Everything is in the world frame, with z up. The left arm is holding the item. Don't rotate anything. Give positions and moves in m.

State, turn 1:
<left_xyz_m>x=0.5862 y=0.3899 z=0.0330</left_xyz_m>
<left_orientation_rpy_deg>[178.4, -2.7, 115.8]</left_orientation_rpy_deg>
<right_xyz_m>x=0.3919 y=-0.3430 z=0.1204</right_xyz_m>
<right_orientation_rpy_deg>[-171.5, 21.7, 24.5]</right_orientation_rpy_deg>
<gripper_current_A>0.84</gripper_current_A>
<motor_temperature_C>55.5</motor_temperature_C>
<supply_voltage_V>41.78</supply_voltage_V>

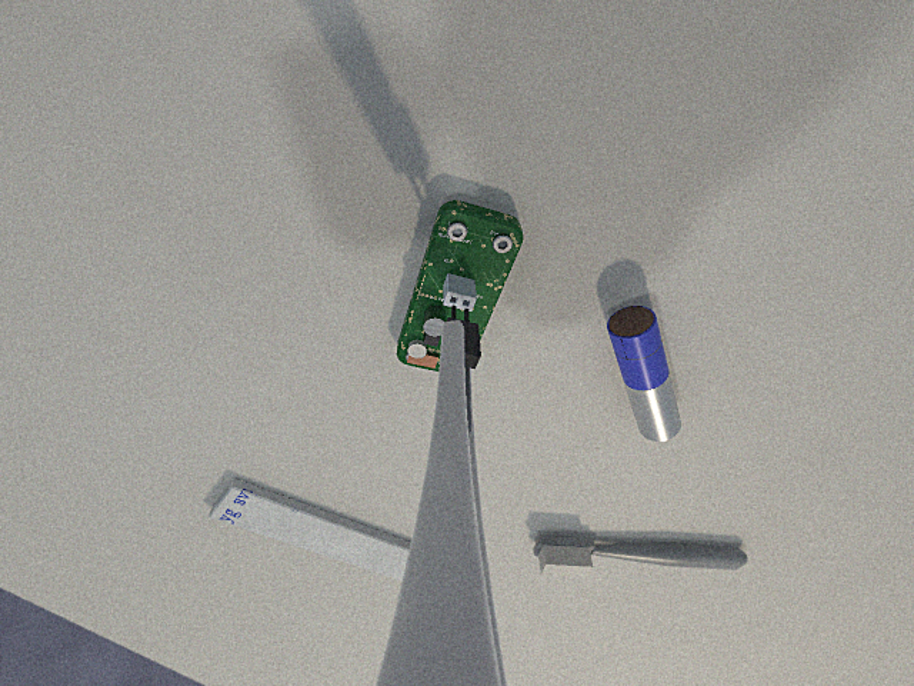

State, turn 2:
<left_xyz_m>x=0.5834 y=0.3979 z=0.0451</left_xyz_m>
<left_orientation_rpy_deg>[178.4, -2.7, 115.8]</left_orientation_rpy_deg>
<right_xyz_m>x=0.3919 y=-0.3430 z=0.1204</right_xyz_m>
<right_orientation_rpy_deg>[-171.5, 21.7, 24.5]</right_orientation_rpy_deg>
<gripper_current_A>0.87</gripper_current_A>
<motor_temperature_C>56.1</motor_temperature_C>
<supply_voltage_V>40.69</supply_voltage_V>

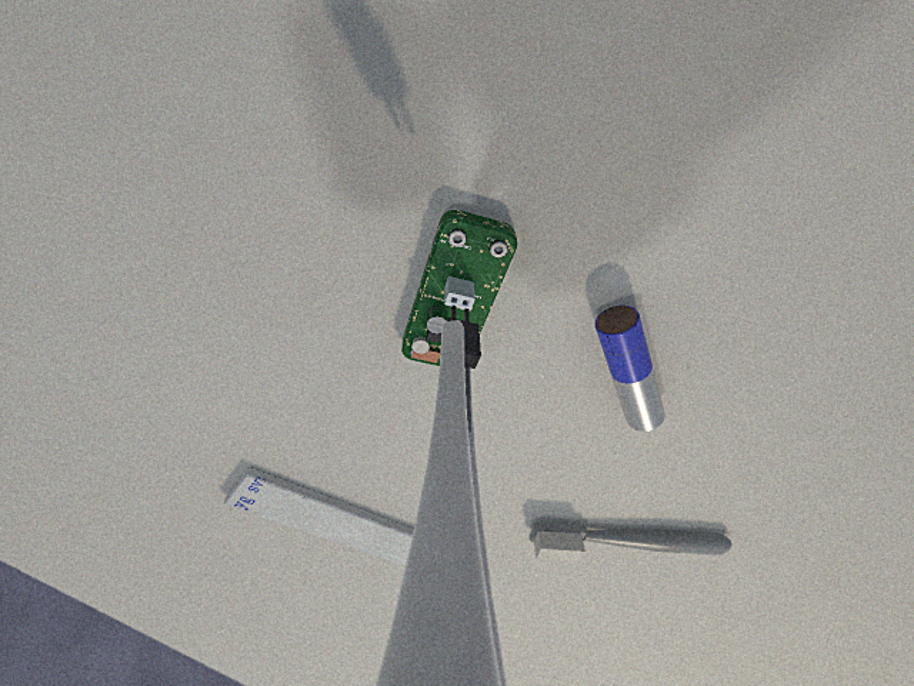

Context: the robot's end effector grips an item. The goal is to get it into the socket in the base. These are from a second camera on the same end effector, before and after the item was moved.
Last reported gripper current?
0.87 A

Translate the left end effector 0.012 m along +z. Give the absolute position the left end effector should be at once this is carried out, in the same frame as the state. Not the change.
x=0.5834 y=0.3979 z=0.0571
